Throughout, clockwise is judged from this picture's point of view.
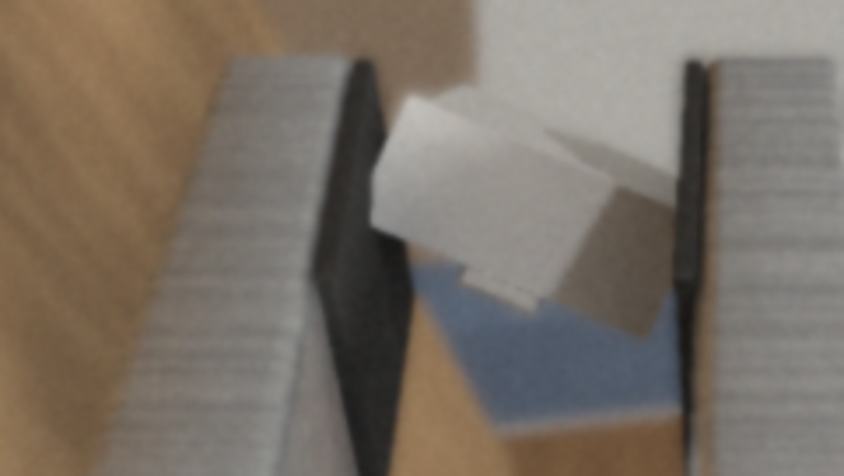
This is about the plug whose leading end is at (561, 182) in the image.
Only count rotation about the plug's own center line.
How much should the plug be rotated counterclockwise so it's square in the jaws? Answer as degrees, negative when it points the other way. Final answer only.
23
